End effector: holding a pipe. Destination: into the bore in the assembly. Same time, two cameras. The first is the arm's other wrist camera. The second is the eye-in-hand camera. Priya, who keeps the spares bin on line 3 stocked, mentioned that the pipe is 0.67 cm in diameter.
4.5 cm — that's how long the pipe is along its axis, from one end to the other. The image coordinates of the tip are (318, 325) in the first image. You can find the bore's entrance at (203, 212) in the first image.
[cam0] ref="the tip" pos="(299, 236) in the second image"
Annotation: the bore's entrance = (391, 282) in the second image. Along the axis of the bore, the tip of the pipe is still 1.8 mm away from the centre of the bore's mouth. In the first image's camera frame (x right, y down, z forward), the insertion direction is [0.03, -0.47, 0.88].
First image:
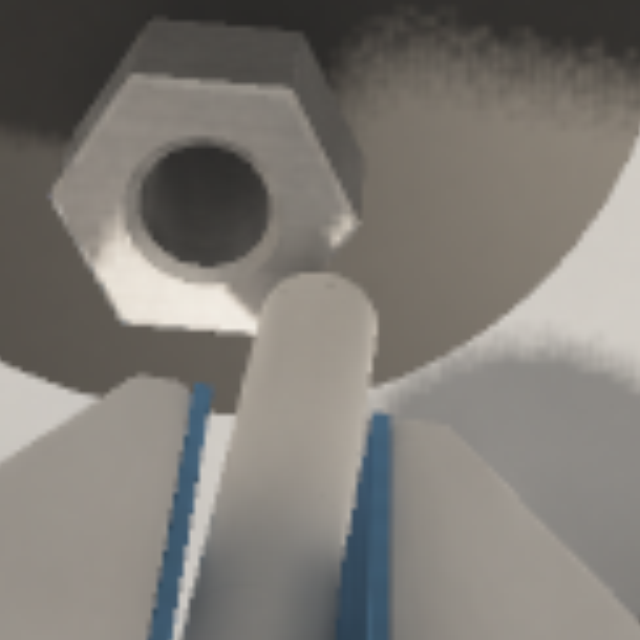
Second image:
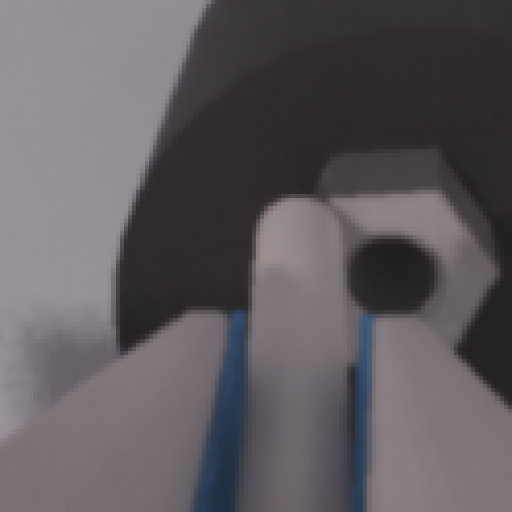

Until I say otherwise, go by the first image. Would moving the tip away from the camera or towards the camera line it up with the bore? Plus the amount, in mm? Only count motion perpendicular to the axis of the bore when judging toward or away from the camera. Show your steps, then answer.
The first image: tip at (318, 325), bore at (203, 212)
The second image: tip at (299, 236), bore at (391, 282)
Let g be the gap along the axis, d the offset away from the first image's camera, and s the offset to the right in the first image
s ≈ 7.4 mm
In the first image it looks 4.6 mm out along the axis: 0.4 g + 0.91 d - 0.07 s = 4.6
In the second image it looks -3.9 mm out along the axis: 0.44 g - 0.9 d - 0.04 s = -3.9
Solving: g = 1.7 mm, d = 4.9 mm
=> Towards, 4.9 mm
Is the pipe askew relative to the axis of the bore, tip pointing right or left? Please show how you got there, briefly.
Tip at (318, 325)
30 mm back along its center line: (260, 629)
If it were straight, that would be at (285, 624)
The difference has a component of 23.8 px left
At about 22.67 px/mm, that's 23.8 / 22.67 = 1.0 mm
Its tail end leans asin(1.0 / 30) = 2° that way, so its tip points right
=> Right
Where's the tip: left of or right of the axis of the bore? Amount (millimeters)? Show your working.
Tip at (318, 325), bore at (203, 212)
Gap along the axis ≈ 1.8 mm
Pushed straight in, it lands at (319, 311)
Its miss has a component of 131.6 px right
Scale that way ≈ 17.68 px/mm
Offset = 131.6 / 17.68 = 7.4 mm
=> Right, 7.4 mm
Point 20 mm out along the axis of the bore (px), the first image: (163, 376)
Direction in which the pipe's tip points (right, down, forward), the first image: [0.07, -0.48, 0.87]
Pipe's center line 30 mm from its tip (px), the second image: (295, 433)
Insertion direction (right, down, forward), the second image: [0.00, -0.46, 0.89]
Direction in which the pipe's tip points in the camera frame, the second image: [-0.04, -0.45, 0.89]
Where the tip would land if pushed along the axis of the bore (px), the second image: (300, 227)
